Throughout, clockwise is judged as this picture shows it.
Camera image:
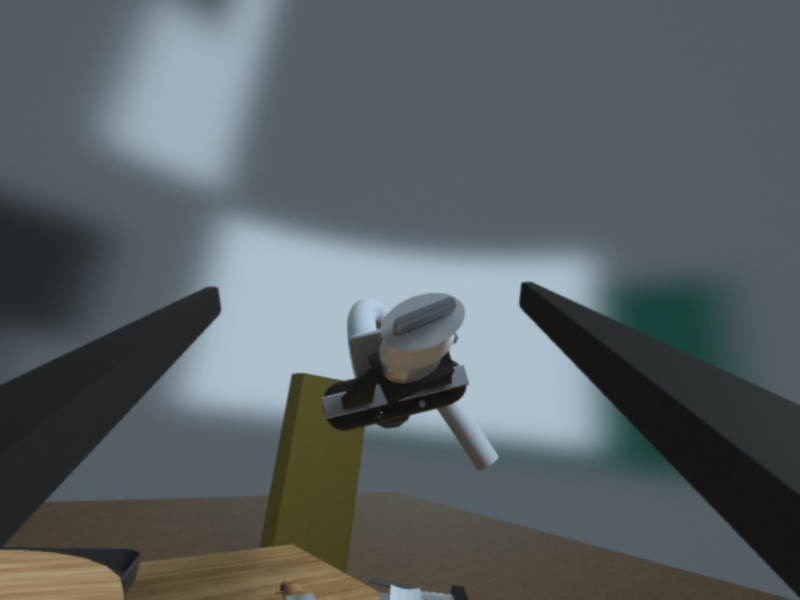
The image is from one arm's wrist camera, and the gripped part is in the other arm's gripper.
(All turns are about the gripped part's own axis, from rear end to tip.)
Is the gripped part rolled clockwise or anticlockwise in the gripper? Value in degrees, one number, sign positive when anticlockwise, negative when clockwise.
11
